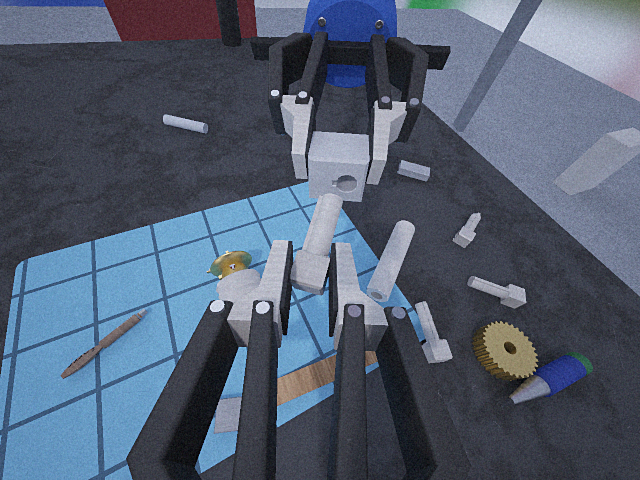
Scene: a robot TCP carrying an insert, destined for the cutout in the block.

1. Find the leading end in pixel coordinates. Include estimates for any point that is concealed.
(332, 199)
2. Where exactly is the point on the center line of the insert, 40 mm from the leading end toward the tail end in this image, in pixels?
(311, 272)
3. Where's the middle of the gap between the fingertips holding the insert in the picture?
(311, 257)
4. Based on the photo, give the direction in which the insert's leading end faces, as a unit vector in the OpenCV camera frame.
[0.27, -0.89, 0.36]
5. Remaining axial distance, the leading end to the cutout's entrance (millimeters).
9.9 mm
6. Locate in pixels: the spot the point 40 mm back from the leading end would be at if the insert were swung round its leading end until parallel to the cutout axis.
(326, 264)
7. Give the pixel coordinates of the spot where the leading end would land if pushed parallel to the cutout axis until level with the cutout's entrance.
(334, 187)
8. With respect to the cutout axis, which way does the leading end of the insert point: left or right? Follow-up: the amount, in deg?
Right, 10 deg
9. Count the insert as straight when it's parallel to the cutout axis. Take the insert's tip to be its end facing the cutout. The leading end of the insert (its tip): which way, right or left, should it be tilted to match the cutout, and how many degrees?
Left, 10°
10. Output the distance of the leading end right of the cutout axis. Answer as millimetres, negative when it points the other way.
-6.6
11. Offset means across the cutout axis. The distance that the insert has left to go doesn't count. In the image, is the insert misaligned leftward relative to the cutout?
Yes
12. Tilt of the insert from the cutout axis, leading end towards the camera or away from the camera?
Towards
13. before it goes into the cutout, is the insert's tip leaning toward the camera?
yes
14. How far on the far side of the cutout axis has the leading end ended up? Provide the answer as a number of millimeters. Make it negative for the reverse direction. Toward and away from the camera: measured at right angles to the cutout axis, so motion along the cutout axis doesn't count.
2.5
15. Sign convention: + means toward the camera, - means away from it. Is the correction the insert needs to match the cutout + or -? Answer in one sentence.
The correction is +.
